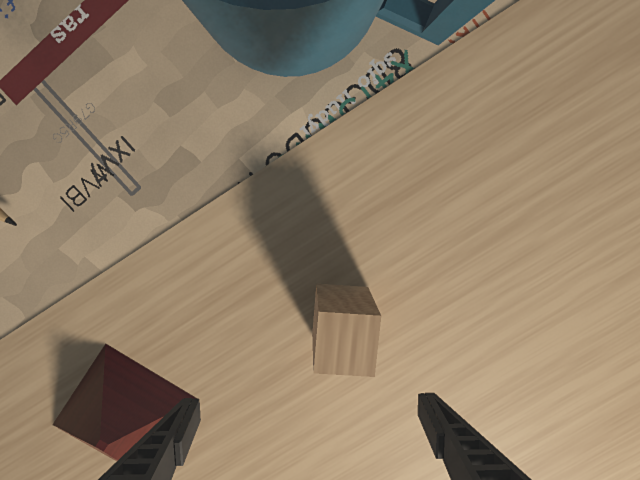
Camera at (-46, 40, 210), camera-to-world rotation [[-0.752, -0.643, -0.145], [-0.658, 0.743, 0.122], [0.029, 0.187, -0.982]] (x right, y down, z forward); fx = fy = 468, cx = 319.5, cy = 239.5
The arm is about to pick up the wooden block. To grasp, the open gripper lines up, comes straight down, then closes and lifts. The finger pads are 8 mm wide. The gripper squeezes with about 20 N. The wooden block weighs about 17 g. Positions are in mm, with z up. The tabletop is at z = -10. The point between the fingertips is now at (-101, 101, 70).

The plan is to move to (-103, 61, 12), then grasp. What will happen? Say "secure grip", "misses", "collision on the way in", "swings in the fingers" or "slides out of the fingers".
misses

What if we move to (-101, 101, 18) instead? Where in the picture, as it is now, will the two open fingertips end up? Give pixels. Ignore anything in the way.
(226, 344) and (389, 341)

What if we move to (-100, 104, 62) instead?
(198, 401) and (405, 396)

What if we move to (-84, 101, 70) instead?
(158, 377) and (379, 372)

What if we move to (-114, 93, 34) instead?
(258, 365) and (434, 362)
